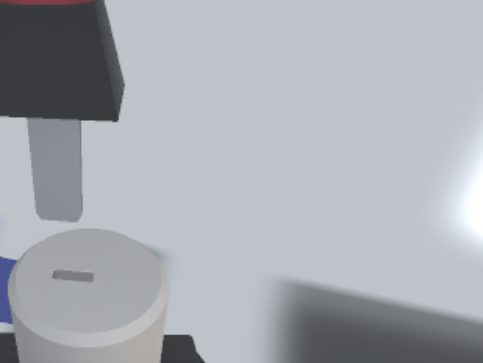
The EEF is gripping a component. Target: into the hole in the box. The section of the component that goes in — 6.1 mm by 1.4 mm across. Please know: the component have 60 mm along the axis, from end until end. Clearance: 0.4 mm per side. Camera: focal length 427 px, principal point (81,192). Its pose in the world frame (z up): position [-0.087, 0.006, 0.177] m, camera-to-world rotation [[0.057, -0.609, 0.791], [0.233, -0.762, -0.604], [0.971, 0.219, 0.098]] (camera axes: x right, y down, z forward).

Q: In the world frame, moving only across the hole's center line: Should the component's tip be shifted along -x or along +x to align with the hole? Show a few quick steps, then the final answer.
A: Move right ≈ 1.5 mm, along [0.13, 0.25, 0.96]
Move to the far side ≈ 5.8 mm, along [0.99, -0.10, -0.10]
x: 1.5 × 0.13 + 5.8 × 0.99 = 5.9 mm
So: +x
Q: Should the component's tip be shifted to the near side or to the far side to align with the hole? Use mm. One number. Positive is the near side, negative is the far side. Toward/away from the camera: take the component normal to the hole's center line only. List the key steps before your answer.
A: Tip at (59,218), hole at (73,275)
Gap along the axis ≈ 16.3 mm
Pushed straight in, it lands at (65,302)
Its miss has a component of 26.6 px to the near side
Scale that way ≈ 4.59 px/mm
Offset = 26.6 / 4.59 = 5.8 mm
So: -5.8
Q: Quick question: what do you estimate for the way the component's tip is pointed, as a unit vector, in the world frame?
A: [-0.06, -0.97, 0.25]
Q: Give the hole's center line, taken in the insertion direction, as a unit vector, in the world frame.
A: [-0.07, -0.96, 0.26]
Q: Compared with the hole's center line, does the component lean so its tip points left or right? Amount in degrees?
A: 0°
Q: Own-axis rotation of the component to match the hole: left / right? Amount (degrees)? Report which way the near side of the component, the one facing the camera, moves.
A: 0°
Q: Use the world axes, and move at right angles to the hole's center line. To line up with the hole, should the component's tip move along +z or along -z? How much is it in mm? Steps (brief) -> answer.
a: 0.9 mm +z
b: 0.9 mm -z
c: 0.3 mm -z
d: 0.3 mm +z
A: Move right ≈ 1.5 mm, along [0.13, 0.25, 0.96]
Move to the far side ≈ 5.8 mm, along [0.99, -0.10, -0.10]
z: 1.5 × 0.96 + 5.8 × -0.1 = 0.9 mm
So: a
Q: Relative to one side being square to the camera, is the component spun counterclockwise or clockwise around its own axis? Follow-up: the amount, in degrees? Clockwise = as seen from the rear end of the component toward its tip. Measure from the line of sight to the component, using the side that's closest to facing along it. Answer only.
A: 13° clockwise
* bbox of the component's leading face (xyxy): [41, 214, 78, 222]
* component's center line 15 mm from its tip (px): (53,114)
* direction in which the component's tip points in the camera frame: [0.02, 0.83, 0.56]
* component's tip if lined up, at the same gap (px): (69,194)
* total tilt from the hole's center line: 0°
